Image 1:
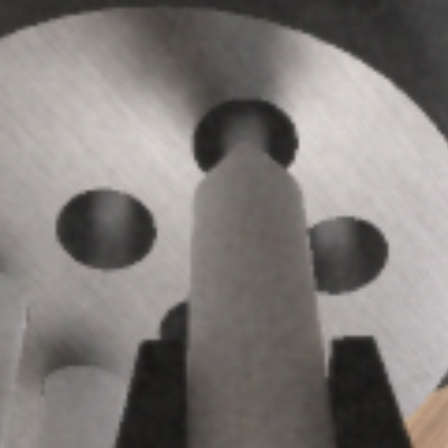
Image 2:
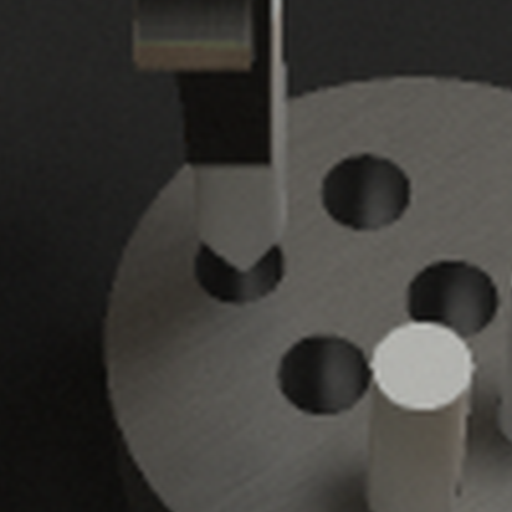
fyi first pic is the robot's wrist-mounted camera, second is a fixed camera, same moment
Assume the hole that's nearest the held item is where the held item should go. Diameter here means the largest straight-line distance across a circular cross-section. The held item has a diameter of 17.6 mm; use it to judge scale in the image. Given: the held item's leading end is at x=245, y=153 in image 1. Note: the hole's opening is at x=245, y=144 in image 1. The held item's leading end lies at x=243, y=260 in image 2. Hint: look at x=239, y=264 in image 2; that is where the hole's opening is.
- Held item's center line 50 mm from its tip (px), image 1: x=255, y=352
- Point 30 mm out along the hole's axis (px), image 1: x=256, y=249
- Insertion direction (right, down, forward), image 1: [-0.04, -0.39, 0.92]
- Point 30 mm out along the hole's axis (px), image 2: x=235, y=179
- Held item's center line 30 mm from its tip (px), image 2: x=238, y=179
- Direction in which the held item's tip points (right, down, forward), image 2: [0.06, 0.37, 0.93]
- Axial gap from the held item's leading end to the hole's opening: 1.5 mm
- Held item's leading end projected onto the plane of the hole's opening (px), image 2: x=243, y=264
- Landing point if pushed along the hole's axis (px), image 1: x=245, y=148
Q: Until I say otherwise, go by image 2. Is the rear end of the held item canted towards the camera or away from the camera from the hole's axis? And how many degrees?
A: Towards, 2°
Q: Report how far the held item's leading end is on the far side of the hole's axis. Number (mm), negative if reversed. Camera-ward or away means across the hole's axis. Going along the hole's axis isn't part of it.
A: -0.1
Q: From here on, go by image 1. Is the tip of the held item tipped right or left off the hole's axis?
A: Right
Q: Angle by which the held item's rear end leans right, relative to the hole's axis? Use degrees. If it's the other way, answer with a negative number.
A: -2
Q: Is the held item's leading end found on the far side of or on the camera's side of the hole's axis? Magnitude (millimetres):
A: Far side, 0.8 mm
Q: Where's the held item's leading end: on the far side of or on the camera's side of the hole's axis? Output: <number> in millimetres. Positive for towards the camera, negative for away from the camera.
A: -0.8
